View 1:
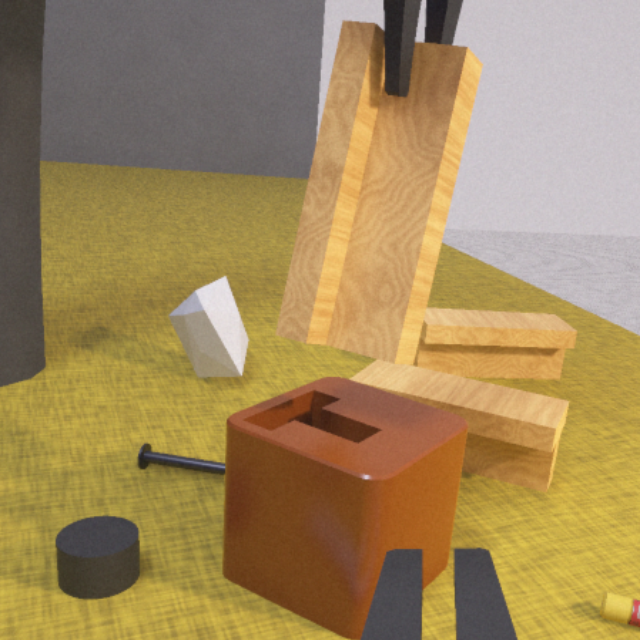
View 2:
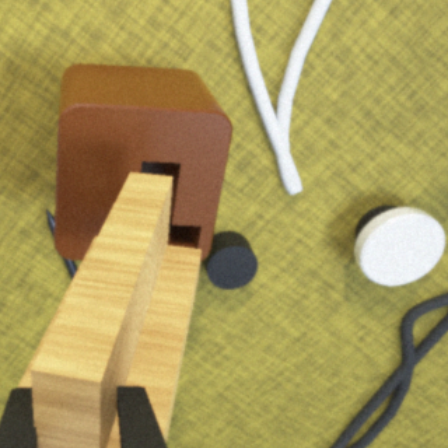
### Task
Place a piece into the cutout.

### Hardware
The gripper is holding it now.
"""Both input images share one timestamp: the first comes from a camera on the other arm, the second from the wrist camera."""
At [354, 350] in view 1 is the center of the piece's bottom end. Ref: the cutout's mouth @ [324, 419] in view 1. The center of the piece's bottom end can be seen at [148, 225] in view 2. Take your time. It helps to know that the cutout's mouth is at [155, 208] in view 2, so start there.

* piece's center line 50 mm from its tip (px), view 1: [387, 203]
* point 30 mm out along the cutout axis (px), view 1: [330, 336]
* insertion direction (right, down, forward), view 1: [-0.13, 0.93, 0.35]
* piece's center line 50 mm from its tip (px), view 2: [117, 307]
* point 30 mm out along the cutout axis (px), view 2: [165, 247]
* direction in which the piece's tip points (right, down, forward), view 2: [0.26, -0.50, 0.82]
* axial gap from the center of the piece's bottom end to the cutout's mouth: 25 mm
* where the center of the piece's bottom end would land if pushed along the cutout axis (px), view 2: [141, 194]
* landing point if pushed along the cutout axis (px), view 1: [348, 419]

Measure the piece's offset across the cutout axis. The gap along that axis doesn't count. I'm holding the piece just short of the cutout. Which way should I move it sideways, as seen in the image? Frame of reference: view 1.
Left.

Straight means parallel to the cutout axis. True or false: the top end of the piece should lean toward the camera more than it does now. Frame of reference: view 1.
True

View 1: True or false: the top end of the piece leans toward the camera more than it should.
False

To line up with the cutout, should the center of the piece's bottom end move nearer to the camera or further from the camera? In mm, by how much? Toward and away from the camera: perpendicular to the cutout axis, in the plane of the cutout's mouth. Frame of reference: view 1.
nearer, 2 mm

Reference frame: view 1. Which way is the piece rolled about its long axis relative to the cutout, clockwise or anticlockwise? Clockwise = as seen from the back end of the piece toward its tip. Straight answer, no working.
anticlockwise
